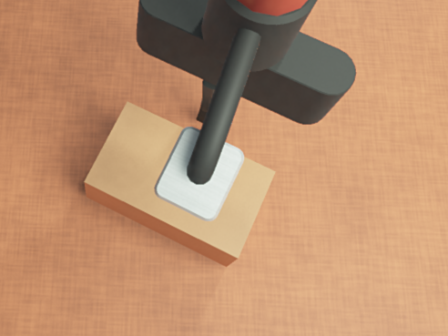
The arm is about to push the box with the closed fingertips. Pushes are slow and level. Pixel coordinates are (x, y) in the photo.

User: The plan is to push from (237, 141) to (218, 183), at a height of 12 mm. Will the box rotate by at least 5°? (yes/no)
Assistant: yes
